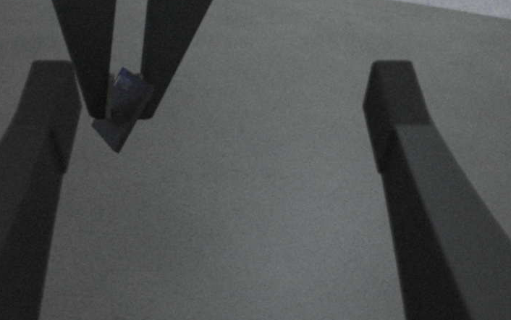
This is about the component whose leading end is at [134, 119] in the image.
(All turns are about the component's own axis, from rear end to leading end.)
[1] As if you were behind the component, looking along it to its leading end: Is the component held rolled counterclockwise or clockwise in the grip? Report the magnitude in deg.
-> 25° counterclockwise

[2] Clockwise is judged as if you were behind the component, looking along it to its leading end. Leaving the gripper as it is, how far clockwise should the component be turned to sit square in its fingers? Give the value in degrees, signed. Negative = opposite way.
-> 25

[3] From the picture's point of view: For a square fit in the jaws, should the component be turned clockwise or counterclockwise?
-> counterclockwise

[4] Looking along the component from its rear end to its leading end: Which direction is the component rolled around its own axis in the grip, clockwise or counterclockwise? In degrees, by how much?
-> 25° counterclockwise
